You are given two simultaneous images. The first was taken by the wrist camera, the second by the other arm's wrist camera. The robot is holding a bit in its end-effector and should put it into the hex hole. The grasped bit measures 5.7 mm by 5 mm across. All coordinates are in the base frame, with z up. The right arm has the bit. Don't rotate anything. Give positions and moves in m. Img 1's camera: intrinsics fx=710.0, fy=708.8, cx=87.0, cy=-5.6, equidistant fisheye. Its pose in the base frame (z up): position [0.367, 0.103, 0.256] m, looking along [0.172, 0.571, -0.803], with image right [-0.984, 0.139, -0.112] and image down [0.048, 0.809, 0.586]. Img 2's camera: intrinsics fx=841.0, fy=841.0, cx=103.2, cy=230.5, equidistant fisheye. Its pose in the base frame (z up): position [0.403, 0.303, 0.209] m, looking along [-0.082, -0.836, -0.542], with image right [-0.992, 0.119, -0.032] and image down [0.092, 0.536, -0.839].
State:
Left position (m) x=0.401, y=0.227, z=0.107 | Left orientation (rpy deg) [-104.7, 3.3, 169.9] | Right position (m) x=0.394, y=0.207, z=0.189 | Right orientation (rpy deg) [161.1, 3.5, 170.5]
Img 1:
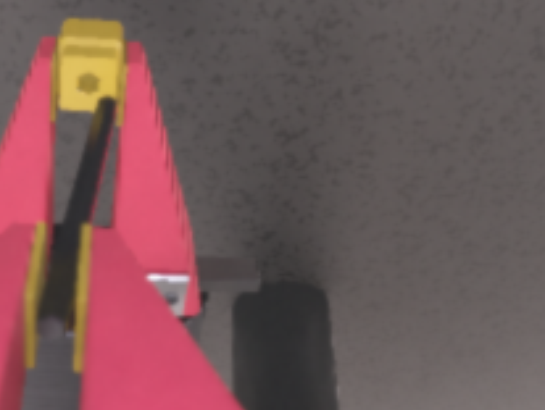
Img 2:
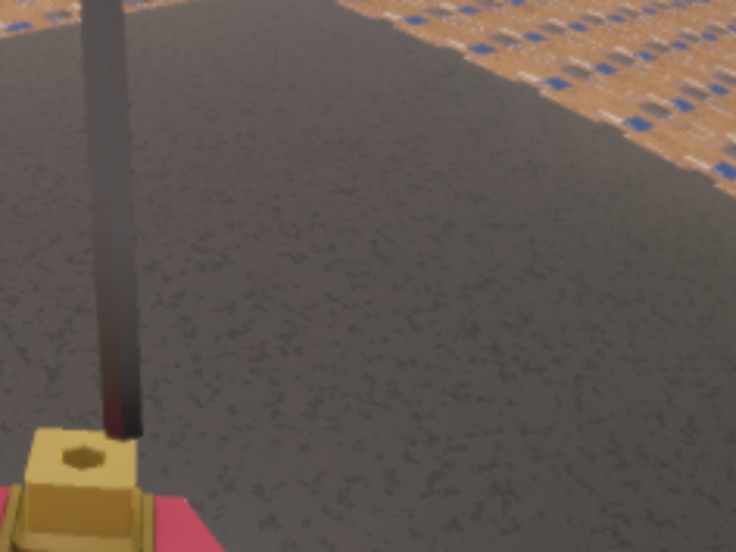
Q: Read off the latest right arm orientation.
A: [161.1, 3.5, 170.5]
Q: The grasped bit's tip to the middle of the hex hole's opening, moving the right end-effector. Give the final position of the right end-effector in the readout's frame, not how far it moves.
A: x=0.399, y=0.205, z=0.183
